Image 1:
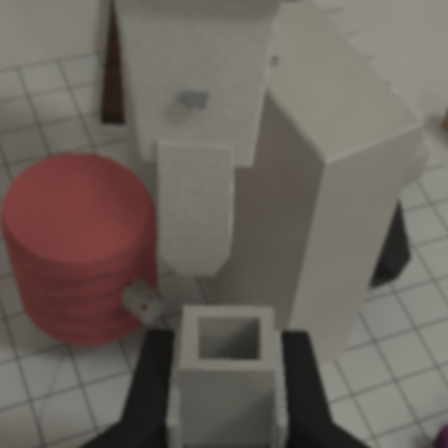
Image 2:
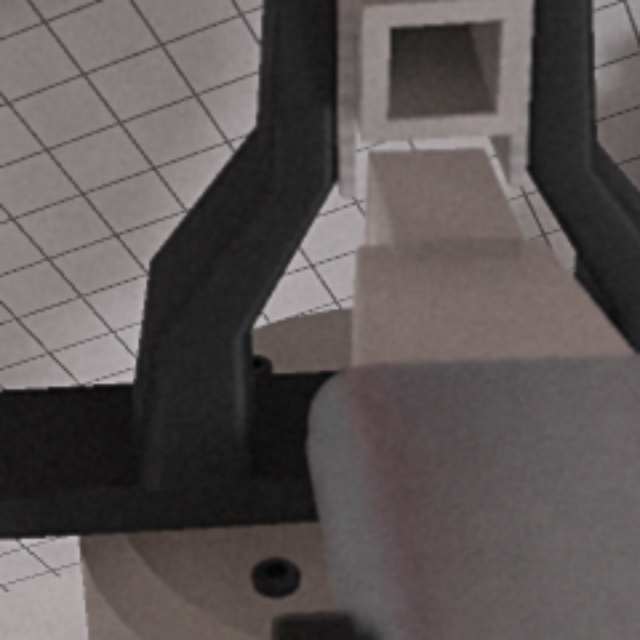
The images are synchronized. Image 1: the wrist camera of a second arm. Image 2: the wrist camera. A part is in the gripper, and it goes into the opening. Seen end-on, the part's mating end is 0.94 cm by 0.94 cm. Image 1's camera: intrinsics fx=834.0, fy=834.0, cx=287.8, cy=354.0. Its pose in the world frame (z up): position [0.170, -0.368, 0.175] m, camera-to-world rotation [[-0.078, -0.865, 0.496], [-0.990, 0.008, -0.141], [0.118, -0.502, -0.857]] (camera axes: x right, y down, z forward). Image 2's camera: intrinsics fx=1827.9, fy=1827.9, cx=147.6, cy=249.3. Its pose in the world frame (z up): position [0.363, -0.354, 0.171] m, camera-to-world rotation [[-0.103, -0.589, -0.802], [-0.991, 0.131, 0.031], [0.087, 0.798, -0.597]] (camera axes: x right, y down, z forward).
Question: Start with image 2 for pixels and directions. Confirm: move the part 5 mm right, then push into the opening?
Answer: Not yet. Tilt the part's back end 3° left and 10° away from the camera, pivoting on its tip. Twist it 3° counterclockwise, as seen from its back end. Then make that move, and guide it straight in.

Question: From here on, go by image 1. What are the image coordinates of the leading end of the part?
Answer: [197, 266]

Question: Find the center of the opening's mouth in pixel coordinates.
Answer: [228, 336]

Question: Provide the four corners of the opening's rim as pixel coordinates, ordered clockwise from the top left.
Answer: [197, 315], [259, 315], [260, 359], [195, 358]

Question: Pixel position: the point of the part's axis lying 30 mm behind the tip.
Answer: [198, 53]

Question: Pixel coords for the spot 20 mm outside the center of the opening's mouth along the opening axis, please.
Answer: [229, 233]

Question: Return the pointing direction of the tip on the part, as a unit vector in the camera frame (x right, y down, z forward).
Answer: [-0.07, 0.82, 0.57]

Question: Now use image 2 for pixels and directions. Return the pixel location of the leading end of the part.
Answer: [414, 178]

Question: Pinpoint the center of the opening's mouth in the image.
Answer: [443, 71]

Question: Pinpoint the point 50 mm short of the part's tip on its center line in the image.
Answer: [546, 544]

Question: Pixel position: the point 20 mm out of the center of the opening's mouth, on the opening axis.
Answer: [480, 205]

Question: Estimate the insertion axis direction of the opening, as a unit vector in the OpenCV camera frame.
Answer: [-0.02, -0.62, 0.78]

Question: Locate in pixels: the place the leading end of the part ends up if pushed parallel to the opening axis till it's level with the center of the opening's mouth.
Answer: [392, 83]

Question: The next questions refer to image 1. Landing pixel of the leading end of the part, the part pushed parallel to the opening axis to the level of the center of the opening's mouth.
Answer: [198, 340]
